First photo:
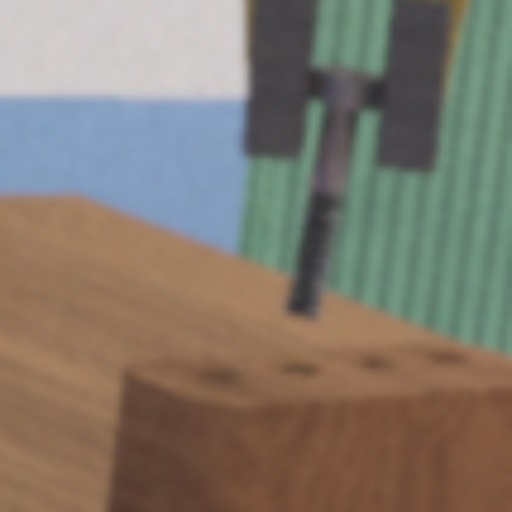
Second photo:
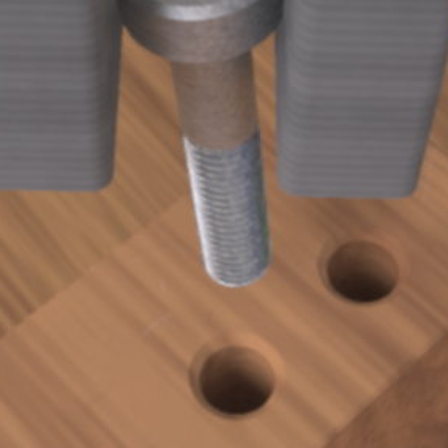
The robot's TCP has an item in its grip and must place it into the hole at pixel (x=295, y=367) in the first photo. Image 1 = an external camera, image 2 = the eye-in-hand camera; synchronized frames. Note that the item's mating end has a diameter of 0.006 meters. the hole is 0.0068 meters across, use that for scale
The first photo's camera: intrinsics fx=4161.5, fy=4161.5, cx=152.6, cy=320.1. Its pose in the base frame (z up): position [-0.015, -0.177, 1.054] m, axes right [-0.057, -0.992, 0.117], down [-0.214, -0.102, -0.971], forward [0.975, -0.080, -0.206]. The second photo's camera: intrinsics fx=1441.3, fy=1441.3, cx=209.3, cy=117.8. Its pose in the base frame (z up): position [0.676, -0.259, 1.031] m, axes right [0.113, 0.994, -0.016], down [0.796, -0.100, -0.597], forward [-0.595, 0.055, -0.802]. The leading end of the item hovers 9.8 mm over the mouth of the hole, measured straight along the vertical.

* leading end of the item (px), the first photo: (301, 314)
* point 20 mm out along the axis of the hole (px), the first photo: (310, 243)
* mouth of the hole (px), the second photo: (237, 375)
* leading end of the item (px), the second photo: (237, 258)
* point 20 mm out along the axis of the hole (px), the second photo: (236, 257)
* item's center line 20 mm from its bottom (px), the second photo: (219, 119)
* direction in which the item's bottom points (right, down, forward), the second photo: [0.08, 0.60, 0.80]
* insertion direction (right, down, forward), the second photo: [0.02, 0.60, 0.80]
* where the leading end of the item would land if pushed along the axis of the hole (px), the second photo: (237, 314)
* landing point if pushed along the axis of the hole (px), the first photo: (293, 375)
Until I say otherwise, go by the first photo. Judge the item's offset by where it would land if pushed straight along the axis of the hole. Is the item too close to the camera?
Yes.
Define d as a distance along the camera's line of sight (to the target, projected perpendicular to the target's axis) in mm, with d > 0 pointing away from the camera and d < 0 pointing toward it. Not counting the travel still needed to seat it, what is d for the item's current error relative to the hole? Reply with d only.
-6.1
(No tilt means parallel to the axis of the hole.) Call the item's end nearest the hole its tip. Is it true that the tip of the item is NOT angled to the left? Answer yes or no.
no
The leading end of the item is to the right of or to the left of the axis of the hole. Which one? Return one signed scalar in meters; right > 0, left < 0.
-0.0001
